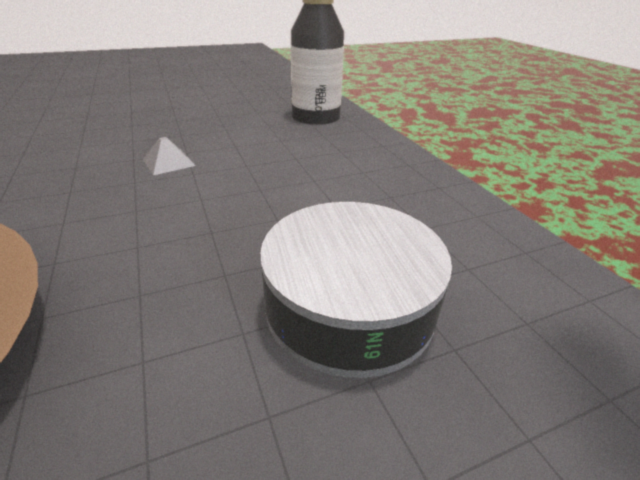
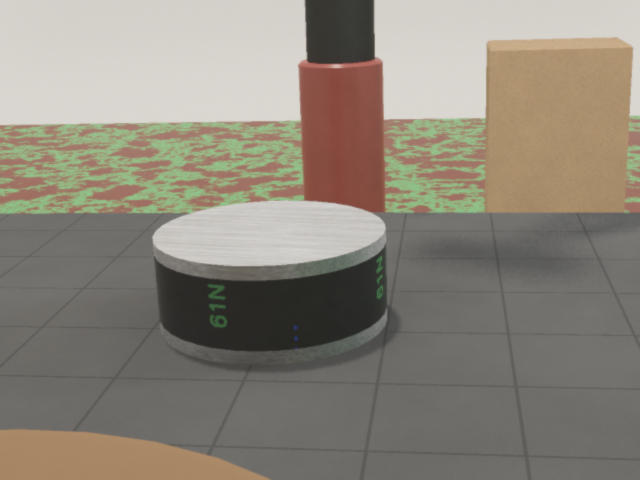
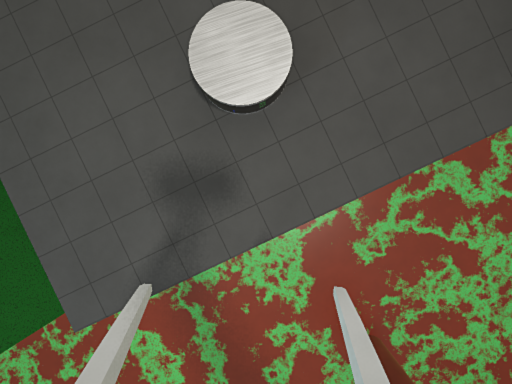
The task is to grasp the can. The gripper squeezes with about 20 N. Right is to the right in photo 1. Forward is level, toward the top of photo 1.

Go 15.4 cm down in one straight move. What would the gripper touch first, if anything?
Nothing
